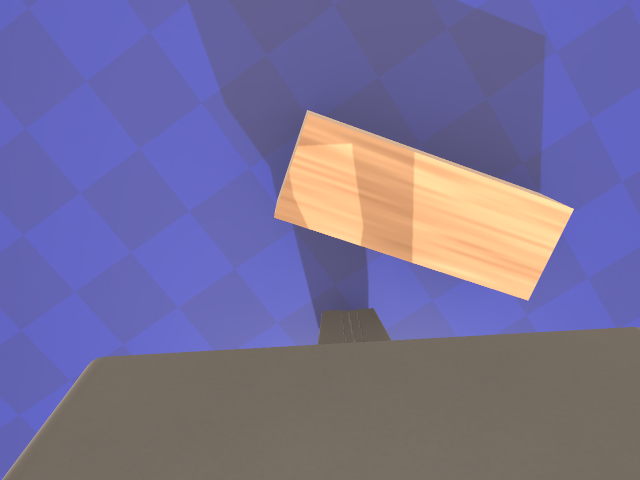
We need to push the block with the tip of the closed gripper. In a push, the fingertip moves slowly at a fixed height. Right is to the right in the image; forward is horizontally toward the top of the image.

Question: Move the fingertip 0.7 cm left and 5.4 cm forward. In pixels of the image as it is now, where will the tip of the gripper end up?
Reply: [324, 140]

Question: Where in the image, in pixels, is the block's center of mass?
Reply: [416, 204]

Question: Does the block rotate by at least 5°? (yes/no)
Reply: yes

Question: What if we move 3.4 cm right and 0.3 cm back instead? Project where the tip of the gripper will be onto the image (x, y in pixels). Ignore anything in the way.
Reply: [466, 341]
